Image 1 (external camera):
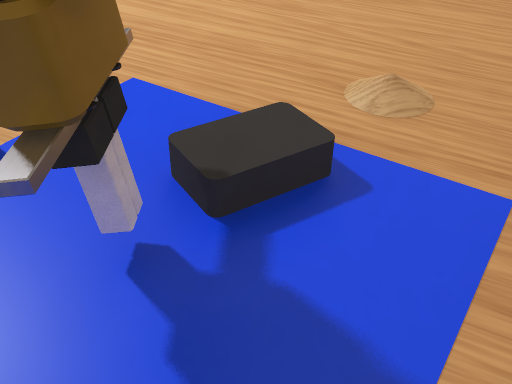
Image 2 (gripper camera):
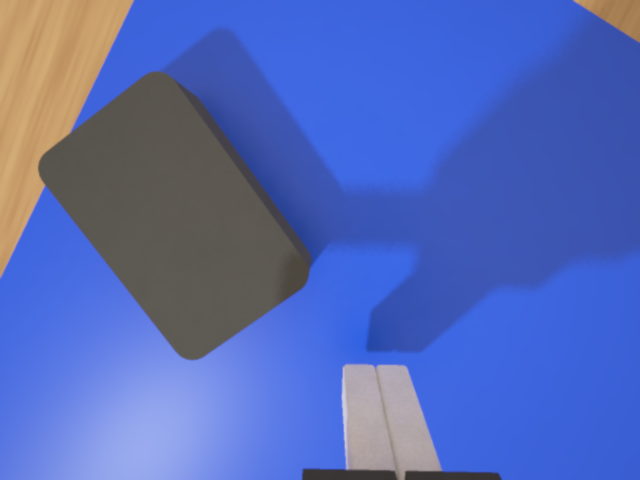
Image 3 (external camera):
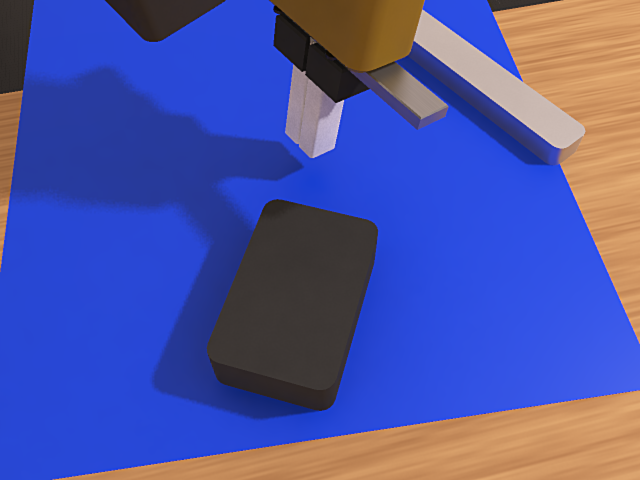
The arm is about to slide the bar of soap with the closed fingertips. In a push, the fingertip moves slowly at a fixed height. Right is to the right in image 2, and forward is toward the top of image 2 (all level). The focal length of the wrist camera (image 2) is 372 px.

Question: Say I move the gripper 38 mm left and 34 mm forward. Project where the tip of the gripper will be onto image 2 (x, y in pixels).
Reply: (260, 283)

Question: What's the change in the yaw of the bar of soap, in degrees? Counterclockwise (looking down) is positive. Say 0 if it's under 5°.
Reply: 0

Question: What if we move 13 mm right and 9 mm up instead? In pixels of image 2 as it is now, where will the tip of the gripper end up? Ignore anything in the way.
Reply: (420, 396)

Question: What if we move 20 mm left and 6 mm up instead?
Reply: (315, 391)
